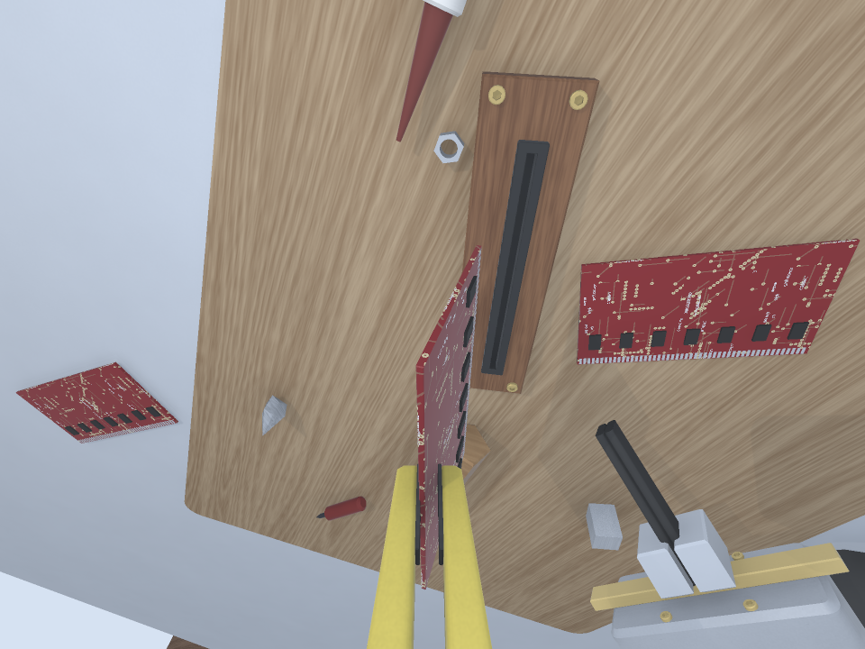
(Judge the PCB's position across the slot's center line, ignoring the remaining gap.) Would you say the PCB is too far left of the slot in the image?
Yes

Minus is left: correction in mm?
15.5 mm

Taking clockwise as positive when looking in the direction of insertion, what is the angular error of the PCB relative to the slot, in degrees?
-2°

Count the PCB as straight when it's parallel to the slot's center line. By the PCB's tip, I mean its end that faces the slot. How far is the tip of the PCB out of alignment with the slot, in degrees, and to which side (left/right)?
10 degrees, right

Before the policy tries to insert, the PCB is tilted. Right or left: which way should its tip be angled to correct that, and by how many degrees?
Left, 10 degrees

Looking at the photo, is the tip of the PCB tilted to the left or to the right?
To the right.

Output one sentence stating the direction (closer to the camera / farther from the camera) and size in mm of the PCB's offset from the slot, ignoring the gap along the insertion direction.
The PCB is 14.5 mm farther from the camera.

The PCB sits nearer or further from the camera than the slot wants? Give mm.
Further, 14.5 mm.

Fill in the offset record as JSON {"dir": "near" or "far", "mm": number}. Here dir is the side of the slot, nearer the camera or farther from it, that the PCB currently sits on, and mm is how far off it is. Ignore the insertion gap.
{"dir": "far", "mm": 14.5}
